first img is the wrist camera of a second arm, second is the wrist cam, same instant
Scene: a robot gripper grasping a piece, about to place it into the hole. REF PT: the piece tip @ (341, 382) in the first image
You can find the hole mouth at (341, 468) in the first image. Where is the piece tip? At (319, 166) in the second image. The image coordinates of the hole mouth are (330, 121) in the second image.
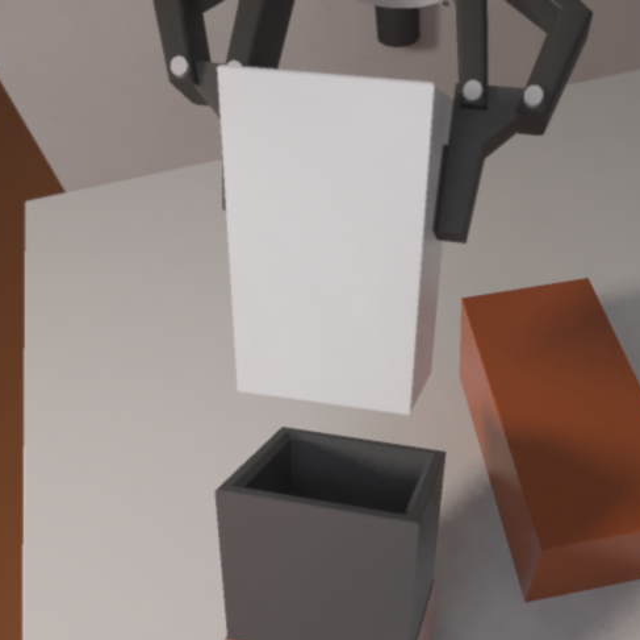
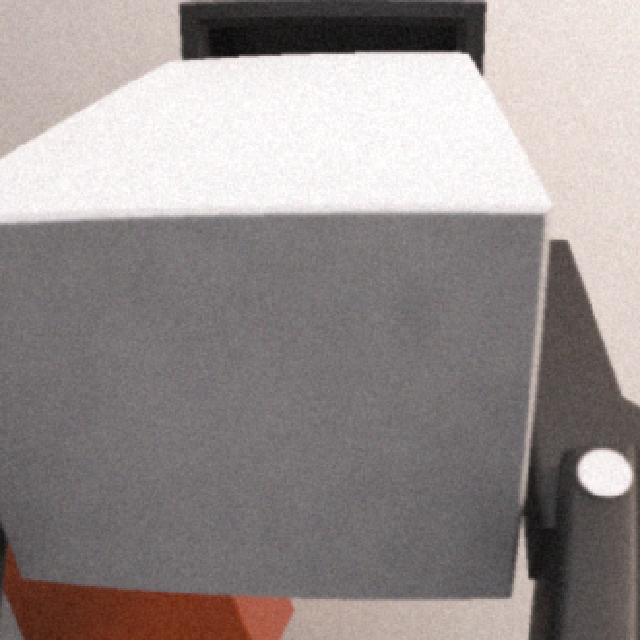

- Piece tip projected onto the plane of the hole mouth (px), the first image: (340, 466)

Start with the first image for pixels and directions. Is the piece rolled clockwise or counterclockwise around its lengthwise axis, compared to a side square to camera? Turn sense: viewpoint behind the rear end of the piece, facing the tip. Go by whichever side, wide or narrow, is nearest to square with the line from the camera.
Clockwise
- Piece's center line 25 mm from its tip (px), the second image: (301, 215)
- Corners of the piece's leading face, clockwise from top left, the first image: (240, 392), (288, 355), (429, 374), (408, 415)
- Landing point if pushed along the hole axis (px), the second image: (334, 128)

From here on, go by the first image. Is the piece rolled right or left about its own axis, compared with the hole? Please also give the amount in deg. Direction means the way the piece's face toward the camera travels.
1.2 deg right

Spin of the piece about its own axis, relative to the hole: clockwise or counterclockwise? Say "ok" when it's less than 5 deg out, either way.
ok
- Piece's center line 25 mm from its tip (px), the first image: (343, 299)

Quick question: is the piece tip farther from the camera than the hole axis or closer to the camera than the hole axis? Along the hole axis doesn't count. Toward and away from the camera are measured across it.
Farther

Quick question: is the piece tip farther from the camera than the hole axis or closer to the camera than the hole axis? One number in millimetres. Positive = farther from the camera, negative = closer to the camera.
+1.6
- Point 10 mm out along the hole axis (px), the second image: (325, 132)

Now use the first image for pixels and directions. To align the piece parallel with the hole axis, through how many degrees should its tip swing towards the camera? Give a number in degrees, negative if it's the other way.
0.0
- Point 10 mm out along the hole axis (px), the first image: (341, 440)
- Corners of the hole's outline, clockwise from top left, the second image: (206, 29), (457, 28), (449, 213), (216, 211)
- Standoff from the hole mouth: 28.7 mm
